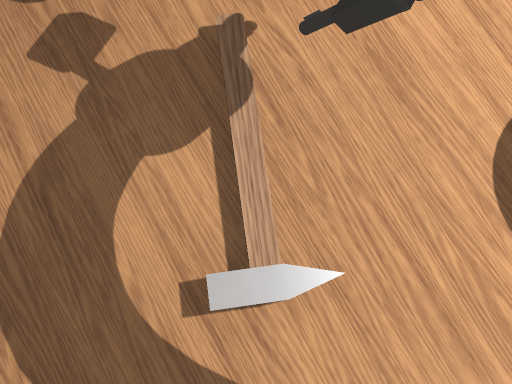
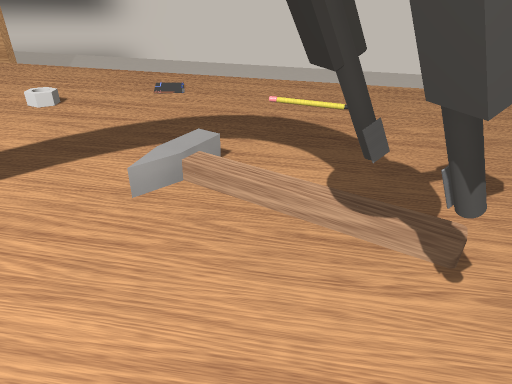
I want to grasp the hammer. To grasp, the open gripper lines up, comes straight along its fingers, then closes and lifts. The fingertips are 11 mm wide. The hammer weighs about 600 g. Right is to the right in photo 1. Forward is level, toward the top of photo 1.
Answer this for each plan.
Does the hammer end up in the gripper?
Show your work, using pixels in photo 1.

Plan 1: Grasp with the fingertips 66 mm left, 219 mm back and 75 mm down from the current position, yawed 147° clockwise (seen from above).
Open fingertips: (234, 262) and (237, 318)
Their height above the table: 8 mm
Way in: clear.
The fingers overlap it by 26 mm from their tips.
Width at the pads: 29 mm
Once gripped, the pads press on it about 5° from head-on.
Weight: about 600 g
Center of mass: (260, 265)
The pads can hold that.
Answer: Yes
